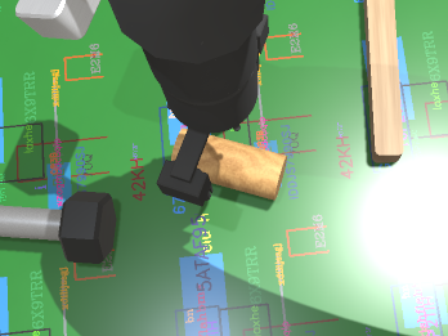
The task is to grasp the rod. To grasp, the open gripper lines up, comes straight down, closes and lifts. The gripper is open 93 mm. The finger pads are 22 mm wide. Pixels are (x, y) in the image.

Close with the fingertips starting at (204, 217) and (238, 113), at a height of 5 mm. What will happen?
It's held firmly, and lifts cleanly.
